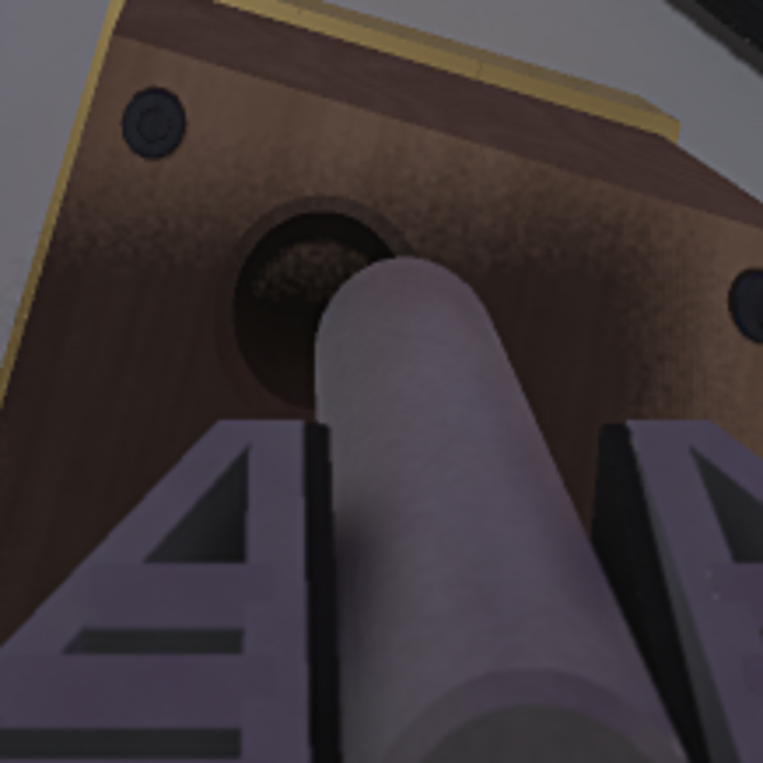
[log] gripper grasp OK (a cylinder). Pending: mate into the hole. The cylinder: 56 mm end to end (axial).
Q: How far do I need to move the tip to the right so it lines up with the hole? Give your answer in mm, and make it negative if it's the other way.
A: -5.1
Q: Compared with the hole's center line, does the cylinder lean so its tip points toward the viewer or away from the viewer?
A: Away
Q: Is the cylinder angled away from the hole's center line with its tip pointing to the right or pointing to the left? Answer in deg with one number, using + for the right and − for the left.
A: 2.8
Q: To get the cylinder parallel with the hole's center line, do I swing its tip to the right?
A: No
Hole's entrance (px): [322, 315]
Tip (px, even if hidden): [405, 357]
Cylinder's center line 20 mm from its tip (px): [434, 472]
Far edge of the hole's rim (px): [353, 412]
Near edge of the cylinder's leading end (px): [377, 271]
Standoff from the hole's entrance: 10.4 mm
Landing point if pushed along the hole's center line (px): [387, 311]
